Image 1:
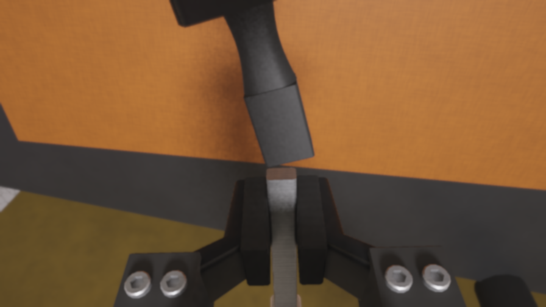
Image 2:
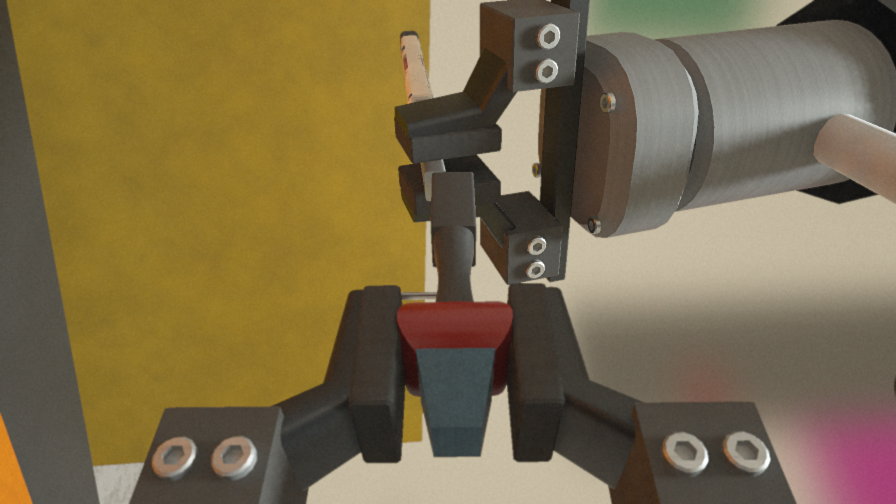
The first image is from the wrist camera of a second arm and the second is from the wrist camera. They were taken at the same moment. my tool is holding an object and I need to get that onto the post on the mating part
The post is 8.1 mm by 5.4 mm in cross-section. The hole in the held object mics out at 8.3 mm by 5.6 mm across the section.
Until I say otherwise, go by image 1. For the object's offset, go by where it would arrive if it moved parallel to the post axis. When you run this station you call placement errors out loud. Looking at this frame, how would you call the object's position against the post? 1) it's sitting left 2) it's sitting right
2
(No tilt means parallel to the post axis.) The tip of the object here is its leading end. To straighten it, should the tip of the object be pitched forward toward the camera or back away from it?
The tip should be pitched back away from the camera.
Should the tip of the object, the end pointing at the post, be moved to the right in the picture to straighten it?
No
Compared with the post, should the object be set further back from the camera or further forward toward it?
Further back
